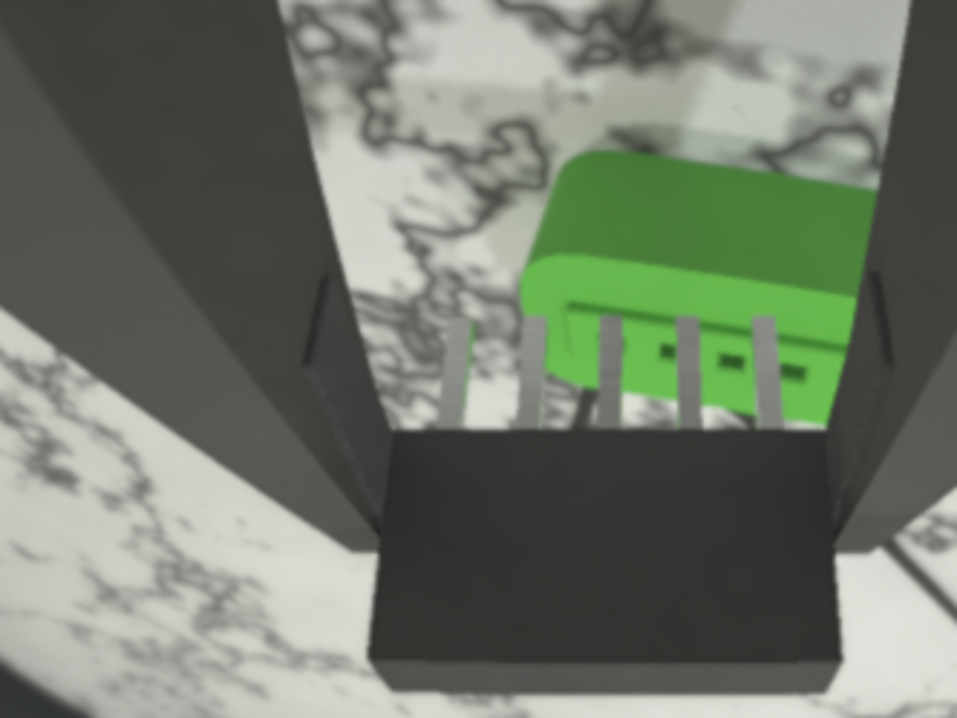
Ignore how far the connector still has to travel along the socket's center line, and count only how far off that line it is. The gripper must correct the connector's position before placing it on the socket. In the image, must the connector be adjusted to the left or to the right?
To the right
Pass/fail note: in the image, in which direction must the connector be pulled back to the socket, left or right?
Right
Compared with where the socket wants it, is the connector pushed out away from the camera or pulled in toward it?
Pulled in
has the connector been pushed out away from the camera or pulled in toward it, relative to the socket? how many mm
pulled in toward the camera, 21.5 mm
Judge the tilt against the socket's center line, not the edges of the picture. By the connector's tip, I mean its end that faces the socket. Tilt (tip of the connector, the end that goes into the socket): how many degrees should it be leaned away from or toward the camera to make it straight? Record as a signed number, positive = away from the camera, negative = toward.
-2°
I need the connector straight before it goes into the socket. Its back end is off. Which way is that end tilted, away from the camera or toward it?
Toward the camera.
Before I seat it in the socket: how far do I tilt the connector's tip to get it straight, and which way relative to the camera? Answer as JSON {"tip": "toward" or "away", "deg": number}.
{"tip": "toward", "deg": 2}
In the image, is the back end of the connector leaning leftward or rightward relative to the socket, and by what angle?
Rightward, 11°
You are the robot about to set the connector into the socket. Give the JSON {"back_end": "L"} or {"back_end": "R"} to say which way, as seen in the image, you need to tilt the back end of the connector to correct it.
{"back_end": "L"}
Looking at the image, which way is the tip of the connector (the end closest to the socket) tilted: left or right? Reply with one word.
left
